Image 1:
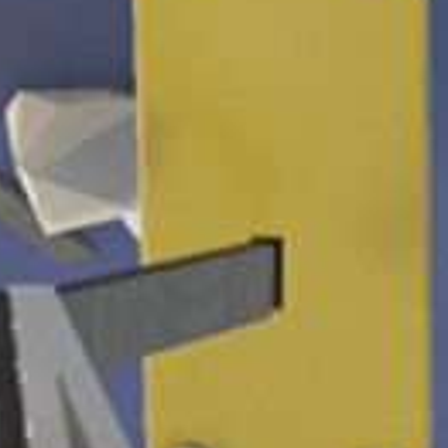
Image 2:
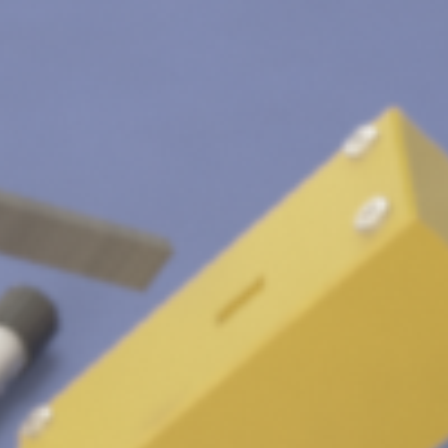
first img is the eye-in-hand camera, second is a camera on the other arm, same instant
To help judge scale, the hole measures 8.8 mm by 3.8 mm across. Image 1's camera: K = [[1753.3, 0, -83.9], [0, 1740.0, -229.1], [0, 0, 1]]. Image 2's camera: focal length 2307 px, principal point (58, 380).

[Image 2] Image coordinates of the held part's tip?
(156, 265)
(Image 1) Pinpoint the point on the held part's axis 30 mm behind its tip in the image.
(115, 318)
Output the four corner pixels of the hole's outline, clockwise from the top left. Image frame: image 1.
(248, 235), (283, 236), (284, 310), (250, 308)
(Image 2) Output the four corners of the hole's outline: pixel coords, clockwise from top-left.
(216, 313), (263, 273), (264, 287), (217, 327)
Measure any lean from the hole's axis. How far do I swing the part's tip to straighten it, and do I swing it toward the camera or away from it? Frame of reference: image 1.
11.2°, toward the camera
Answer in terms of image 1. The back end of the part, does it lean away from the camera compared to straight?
No
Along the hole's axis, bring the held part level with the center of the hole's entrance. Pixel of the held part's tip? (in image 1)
(264, 238)
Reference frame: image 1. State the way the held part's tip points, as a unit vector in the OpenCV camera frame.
[0.61, 0.11, 0.79]
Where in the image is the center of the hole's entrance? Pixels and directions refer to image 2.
(240, 300)
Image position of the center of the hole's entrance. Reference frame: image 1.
(266, 272)
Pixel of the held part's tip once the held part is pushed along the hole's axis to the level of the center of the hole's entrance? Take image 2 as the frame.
(218, 320)
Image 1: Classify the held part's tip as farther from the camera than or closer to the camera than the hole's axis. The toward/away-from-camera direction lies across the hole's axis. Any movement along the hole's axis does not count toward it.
Closer
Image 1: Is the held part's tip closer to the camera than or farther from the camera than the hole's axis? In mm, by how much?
Closer, 4.1 mm
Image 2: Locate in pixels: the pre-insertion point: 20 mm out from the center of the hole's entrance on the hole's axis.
(134, 206)
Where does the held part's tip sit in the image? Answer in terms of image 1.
(260, 279)
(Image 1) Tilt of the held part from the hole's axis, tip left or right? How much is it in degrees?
Right, 25.4°
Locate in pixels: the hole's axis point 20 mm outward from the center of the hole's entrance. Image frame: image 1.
(259, 349)
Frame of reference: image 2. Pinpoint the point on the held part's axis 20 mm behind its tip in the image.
(34, 231)
